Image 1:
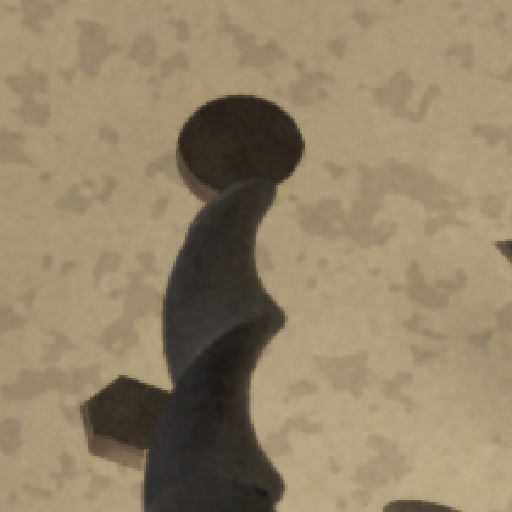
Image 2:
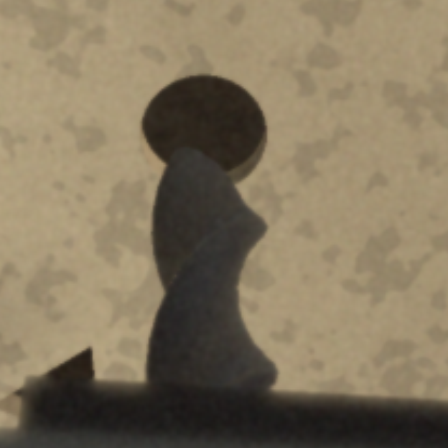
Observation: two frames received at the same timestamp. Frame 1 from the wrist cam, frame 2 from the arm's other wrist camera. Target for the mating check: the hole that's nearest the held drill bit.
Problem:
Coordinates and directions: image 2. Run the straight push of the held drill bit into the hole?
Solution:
Yes. It's lined up and straight, so slide it straight in.
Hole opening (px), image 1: (240, 154)
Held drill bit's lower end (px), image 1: (230, 215)
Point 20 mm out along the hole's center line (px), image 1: (234, 269)
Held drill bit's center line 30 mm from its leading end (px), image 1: (218, 420)
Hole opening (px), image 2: (203, 134)
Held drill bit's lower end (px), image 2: (209, 190)
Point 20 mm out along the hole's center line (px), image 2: (202, 242)
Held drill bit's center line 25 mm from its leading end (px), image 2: (211, 352)
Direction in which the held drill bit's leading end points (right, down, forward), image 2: [0.01, -0.42, 0.91]
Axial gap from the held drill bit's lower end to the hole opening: 12.0 mm
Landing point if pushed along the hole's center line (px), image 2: (209, 129)
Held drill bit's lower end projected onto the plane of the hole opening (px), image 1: (234, 149)
